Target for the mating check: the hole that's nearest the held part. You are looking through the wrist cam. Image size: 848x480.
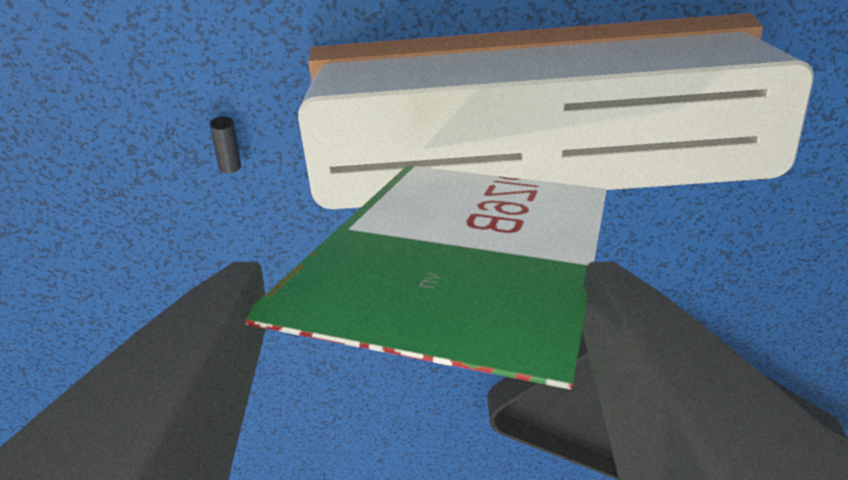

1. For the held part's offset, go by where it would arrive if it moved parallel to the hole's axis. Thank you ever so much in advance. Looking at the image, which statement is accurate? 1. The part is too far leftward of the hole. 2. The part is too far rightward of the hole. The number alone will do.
2
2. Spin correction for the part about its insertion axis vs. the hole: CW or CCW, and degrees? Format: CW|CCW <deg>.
CCW 4
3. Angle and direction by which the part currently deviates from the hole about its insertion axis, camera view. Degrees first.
4° clockwise
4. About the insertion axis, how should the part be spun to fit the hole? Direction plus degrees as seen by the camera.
CCW 4°
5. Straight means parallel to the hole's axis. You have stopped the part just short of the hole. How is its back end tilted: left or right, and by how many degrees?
Left, 17°
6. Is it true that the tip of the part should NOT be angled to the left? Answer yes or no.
no
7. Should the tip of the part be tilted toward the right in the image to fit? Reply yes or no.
no
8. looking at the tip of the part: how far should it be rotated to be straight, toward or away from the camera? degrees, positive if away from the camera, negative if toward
-9°
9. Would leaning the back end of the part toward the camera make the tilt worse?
Yes
